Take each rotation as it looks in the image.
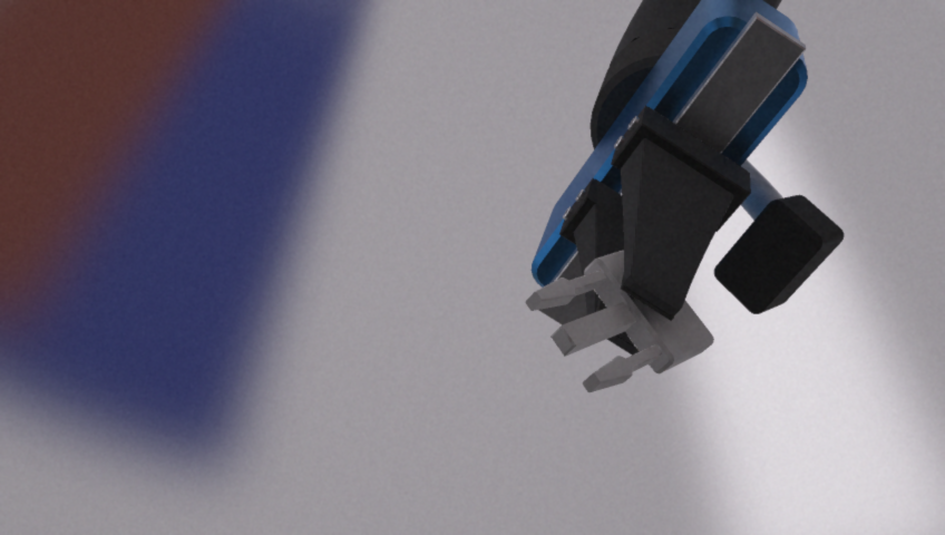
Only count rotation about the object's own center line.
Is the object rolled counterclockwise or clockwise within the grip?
clockwise
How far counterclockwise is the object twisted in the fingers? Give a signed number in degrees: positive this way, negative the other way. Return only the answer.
-6.9
